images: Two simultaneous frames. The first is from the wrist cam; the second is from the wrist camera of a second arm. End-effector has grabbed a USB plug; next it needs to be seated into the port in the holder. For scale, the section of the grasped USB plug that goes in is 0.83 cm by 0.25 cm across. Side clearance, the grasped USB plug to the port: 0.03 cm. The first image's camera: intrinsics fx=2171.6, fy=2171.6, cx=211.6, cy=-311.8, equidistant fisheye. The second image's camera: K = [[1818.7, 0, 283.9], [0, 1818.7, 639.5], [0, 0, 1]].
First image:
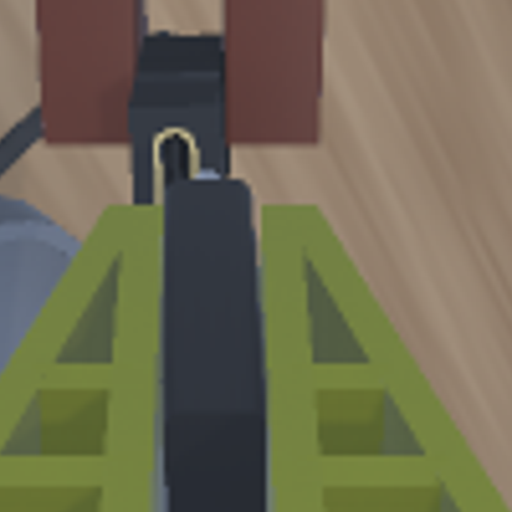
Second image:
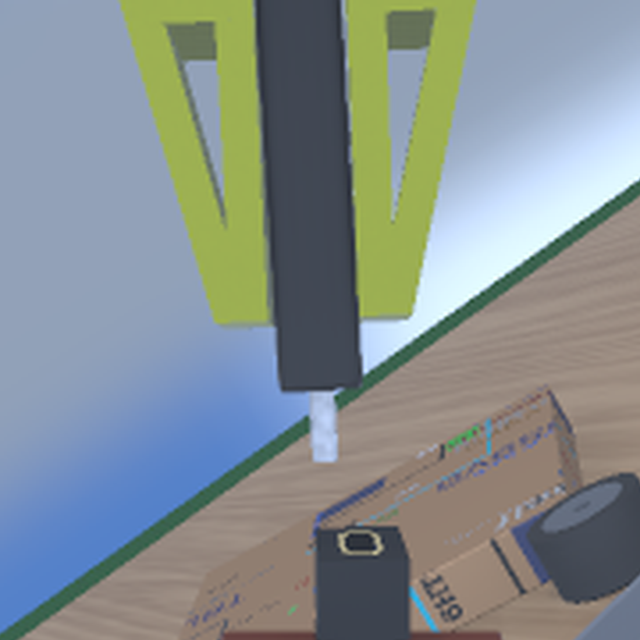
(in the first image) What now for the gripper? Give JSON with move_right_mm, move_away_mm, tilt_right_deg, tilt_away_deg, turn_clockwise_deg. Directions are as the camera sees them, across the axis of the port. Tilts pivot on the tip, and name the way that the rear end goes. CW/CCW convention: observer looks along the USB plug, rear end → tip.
{"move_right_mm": -3.4, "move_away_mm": 0.6, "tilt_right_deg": -4, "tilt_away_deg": -6, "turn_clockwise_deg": -2}

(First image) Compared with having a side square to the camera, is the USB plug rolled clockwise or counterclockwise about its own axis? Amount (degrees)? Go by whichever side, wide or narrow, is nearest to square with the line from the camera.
clockwise, 1°
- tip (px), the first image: (207, 207)
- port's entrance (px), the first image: (176, 175)
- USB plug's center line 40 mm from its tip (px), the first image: (215, 452)
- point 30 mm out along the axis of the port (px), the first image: (158, 305)
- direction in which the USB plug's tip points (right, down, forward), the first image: [-0.02, -0.28, 0.96]
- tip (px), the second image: (325, 459)
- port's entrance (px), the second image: (360, 543)
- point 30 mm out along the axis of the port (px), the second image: (359, 237)
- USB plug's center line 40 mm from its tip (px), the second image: (300, 39)
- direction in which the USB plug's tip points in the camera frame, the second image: [0.06, 0.98, 0.17]
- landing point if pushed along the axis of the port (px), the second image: (326, 544)
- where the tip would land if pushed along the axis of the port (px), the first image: (210, 173)

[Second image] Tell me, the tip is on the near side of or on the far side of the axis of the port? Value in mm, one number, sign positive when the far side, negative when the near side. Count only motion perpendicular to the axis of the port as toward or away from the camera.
-0.3
